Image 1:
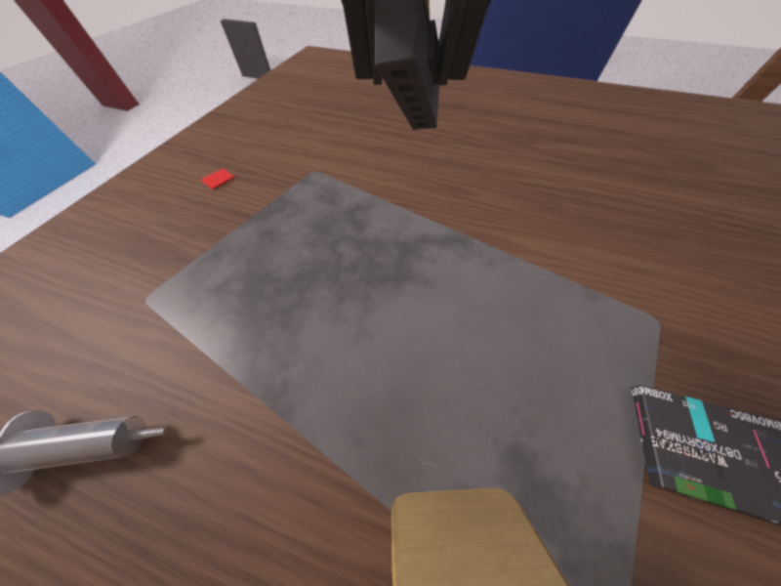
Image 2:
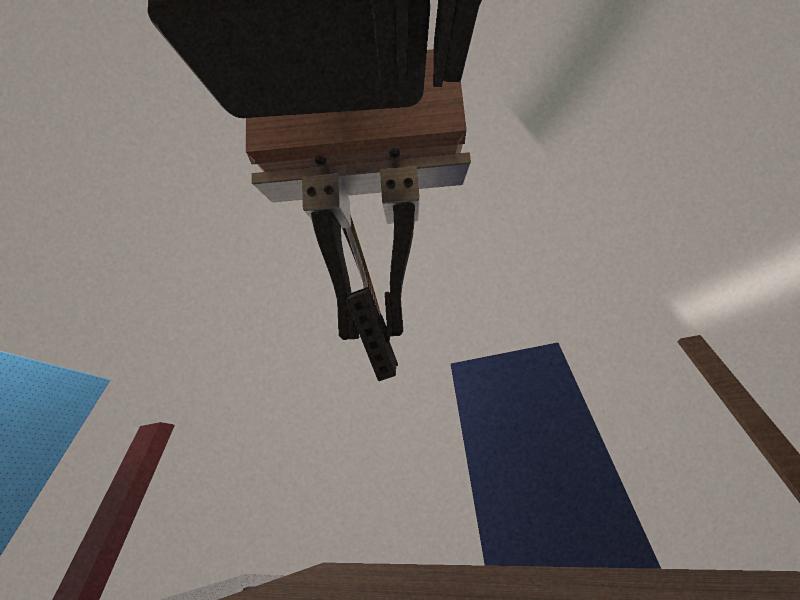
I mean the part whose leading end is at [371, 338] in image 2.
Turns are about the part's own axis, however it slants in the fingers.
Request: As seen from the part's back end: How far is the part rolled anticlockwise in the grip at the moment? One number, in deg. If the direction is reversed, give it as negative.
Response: -15
